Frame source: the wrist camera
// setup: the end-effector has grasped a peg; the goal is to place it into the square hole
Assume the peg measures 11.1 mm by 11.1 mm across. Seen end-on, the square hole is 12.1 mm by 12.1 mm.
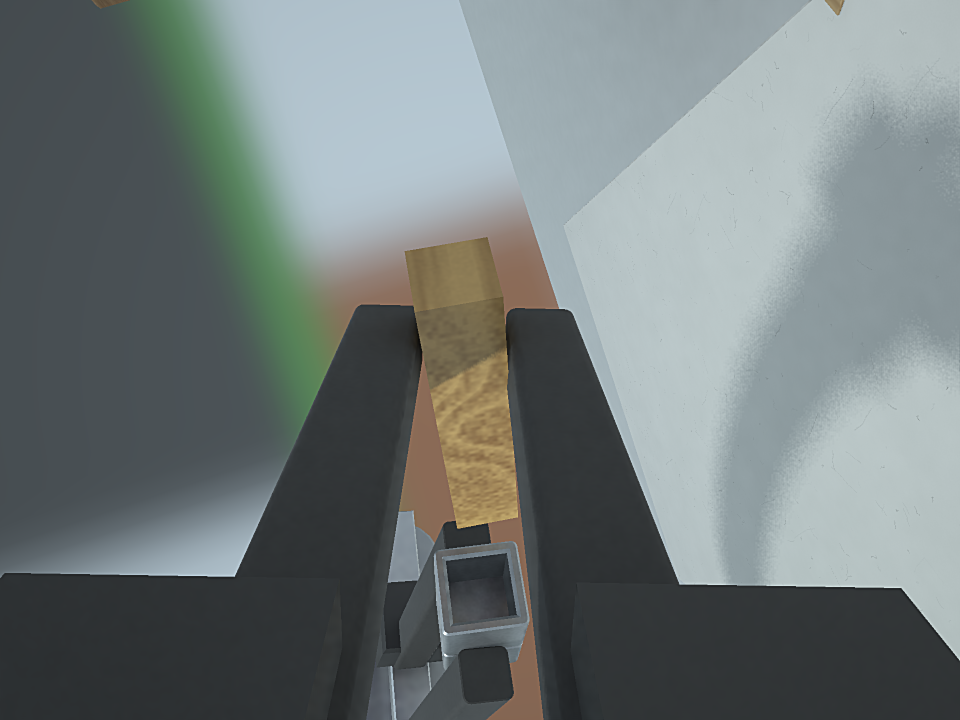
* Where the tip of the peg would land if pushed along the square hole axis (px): (480, 524)
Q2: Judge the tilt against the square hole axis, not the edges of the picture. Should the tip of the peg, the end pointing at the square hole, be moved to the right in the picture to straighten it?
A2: No
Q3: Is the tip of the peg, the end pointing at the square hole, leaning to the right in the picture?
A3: Yes
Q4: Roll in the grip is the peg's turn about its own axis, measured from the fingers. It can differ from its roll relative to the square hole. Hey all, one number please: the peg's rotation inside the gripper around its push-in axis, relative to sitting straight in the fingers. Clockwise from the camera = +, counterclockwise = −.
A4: -10.1°
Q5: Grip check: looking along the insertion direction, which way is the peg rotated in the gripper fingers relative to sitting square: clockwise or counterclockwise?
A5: Counterclockwise
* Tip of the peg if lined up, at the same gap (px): (483, 561)
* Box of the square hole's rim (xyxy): [445, 551, 517, 622]
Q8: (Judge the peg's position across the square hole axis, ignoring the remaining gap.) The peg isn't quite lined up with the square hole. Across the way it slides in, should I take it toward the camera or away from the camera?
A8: toward
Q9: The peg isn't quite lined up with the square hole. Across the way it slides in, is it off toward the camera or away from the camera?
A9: away
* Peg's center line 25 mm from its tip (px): (472, 419)
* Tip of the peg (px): (482, 496)
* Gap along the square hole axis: 14.4 mm
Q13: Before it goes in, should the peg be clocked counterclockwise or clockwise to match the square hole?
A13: clockwise
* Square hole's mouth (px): (480, 586)
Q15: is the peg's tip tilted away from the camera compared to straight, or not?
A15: no
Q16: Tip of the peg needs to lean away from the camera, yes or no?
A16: Yes
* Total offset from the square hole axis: 12.3 mm
